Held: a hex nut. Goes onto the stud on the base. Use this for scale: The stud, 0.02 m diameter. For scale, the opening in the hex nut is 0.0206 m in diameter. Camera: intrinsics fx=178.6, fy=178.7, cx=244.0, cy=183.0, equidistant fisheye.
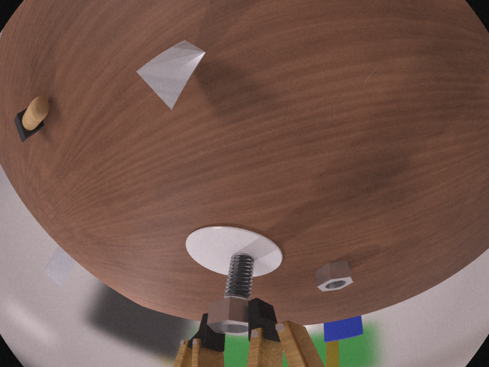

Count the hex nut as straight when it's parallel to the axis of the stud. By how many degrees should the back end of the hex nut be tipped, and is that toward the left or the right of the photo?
5.6°, toward the left.

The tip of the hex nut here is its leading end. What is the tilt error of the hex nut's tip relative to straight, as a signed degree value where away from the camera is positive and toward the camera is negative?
+12.3°
